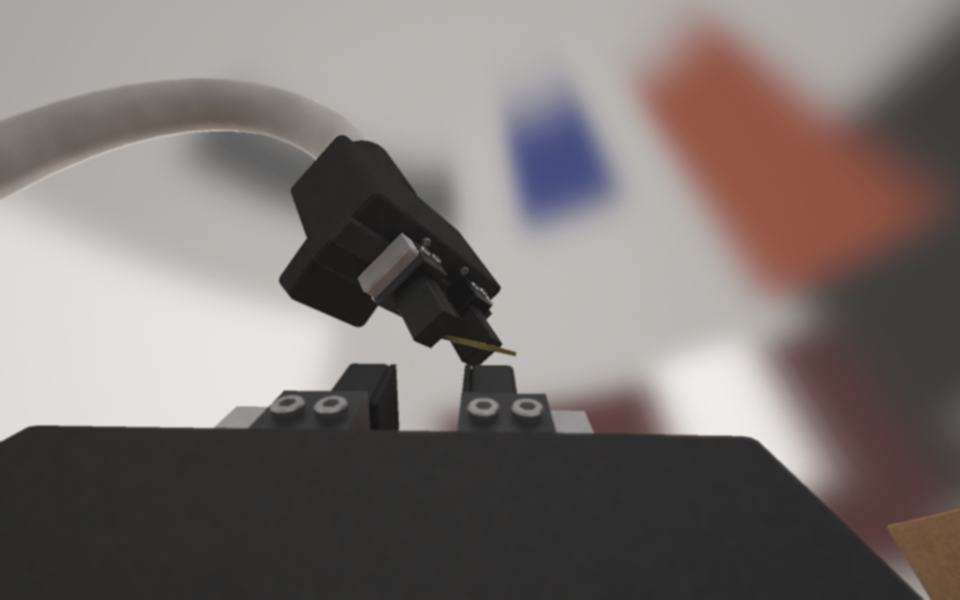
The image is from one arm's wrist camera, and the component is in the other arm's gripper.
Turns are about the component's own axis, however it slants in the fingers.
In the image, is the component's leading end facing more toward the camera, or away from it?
toward
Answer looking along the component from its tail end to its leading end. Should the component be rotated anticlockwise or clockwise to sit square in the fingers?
anticlockwise
